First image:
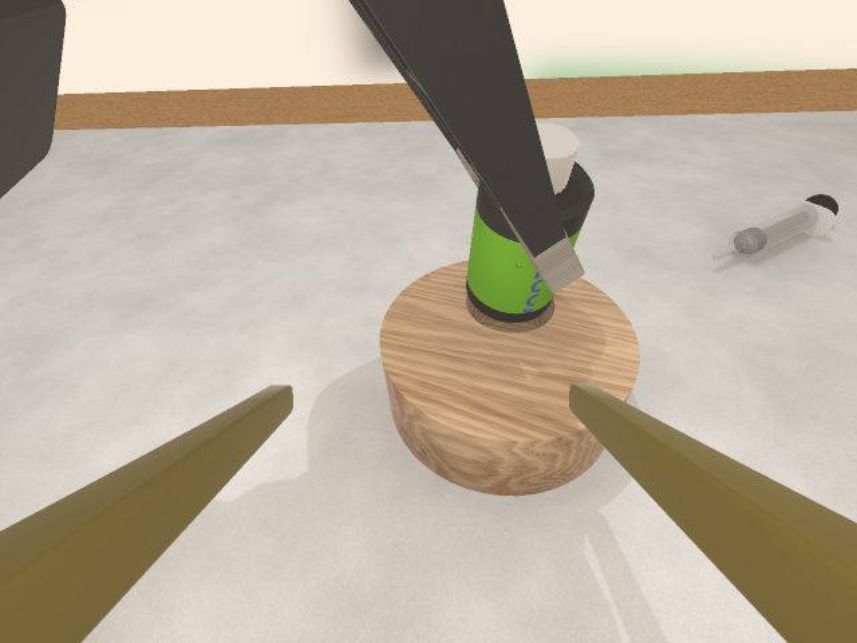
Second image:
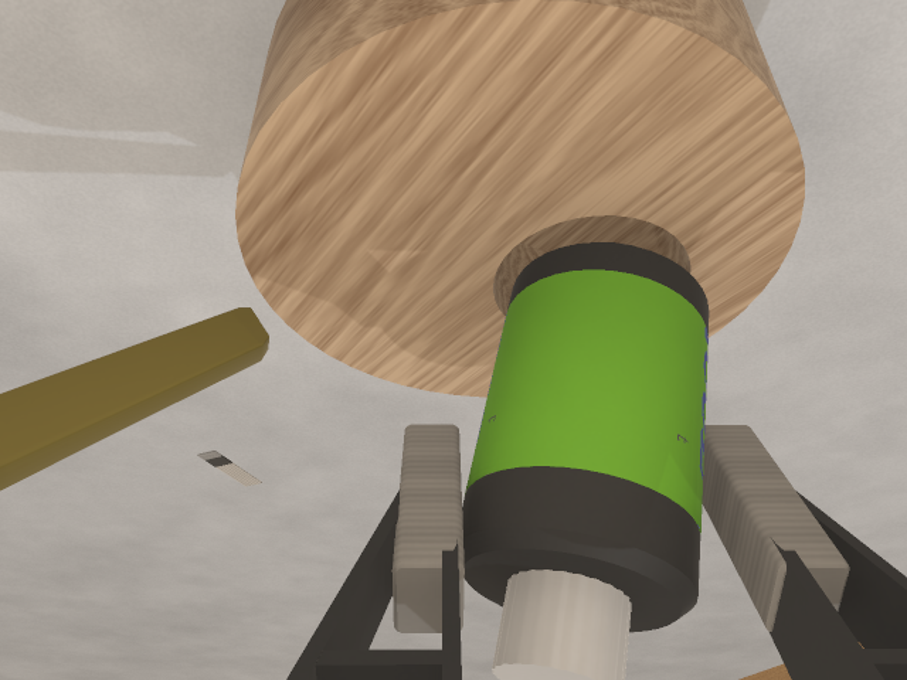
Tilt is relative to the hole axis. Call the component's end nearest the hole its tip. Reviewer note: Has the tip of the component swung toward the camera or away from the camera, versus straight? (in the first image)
The tip has swung 12° away from the camera.

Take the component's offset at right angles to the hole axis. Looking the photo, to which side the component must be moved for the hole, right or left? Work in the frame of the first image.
Right

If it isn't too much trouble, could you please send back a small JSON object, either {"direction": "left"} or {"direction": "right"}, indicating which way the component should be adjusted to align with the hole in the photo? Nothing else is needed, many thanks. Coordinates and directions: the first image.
{"direction": "right"}

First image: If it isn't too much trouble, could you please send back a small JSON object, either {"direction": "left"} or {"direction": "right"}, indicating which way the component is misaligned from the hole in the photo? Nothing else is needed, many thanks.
{"direction": "left"}

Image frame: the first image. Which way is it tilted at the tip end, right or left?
left

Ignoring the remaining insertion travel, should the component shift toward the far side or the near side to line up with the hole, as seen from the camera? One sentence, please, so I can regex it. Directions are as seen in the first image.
It should shift toward the near side.
